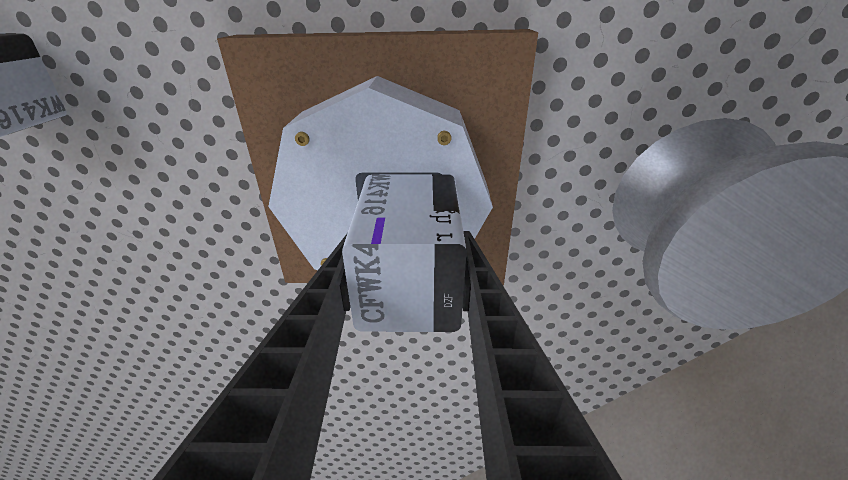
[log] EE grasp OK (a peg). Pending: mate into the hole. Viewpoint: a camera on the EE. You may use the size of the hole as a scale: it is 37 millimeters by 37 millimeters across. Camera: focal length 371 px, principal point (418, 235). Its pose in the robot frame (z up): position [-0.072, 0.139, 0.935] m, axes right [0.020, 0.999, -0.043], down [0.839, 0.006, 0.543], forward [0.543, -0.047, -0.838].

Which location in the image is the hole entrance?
(401, 212)
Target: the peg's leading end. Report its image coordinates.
(411, 214)
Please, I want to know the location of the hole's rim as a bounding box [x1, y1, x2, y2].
[354, 172, 444, 247]
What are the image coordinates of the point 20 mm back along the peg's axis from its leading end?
(409, 240)
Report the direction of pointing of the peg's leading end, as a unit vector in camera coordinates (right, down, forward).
[0.02, -0.55, 0.84]
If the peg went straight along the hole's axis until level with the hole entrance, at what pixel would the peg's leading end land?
(411, 211)
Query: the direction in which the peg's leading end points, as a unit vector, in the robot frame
[0.00, -0.03, -1.00]
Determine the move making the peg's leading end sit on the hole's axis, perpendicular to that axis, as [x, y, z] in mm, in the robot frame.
[0.4, -4.4, 0.0]
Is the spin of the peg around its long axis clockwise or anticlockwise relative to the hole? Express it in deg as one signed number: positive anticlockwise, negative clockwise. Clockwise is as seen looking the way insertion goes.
-0.5
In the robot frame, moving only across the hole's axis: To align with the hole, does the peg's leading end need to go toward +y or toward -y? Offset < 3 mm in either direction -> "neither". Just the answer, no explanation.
-y
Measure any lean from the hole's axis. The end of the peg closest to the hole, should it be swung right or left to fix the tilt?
It should be swung right.
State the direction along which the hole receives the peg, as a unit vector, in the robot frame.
[0.00, 0.00, -1.00]
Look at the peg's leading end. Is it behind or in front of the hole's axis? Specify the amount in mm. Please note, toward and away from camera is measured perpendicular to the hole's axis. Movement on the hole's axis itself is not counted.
1.1 mm in front
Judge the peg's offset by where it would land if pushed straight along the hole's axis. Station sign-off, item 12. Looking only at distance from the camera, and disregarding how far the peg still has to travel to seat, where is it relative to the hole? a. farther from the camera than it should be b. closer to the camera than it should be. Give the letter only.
b
